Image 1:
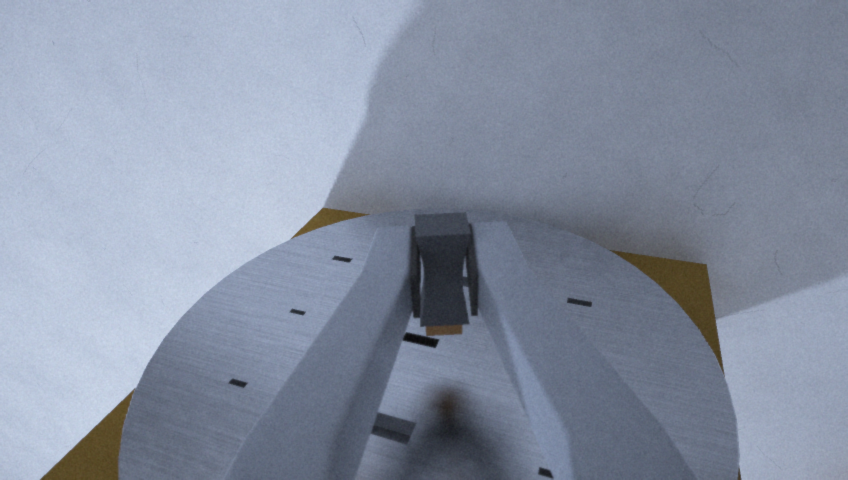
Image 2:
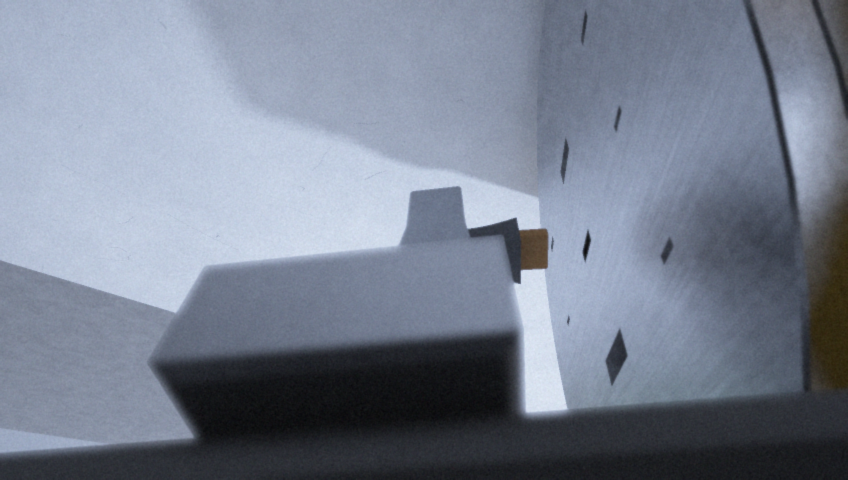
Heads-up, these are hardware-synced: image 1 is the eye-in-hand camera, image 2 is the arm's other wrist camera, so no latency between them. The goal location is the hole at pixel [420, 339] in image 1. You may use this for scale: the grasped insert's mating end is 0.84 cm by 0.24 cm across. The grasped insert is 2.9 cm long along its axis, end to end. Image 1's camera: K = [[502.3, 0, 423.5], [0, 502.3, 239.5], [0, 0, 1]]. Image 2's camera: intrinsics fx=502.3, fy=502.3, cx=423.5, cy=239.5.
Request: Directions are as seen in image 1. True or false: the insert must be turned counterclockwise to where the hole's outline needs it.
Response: False

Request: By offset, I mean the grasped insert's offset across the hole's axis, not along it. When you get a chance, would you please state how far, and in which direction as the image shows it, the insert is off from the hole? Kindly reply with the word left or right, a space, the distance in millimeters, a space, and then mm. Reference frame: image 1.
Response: right 5.8 mm

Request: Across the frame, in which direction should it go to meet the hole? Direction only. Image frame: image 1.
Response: left

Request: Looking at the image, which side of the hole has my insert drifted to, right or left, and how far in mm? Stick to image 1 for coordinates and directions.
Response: Right, 5.8 mm

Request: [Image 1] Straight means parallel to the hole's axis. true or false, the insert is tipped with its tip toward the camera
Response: true

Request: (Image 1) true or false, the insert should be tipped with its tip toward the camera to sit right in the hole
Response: false

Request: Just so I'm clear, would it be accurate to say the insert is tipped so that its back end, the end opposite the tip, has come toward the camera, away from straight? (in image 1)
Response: No

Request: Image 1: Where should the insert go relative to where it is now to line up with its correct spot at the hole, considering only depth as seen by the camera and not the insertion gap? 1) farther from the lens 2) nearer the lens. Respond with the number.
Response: 1

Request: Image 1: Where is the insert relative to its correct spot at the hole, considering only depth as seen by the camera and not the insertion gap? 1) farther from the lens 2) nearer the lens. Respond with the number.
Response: 2

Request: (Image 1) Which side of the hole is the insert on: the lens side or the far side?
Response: the lens side
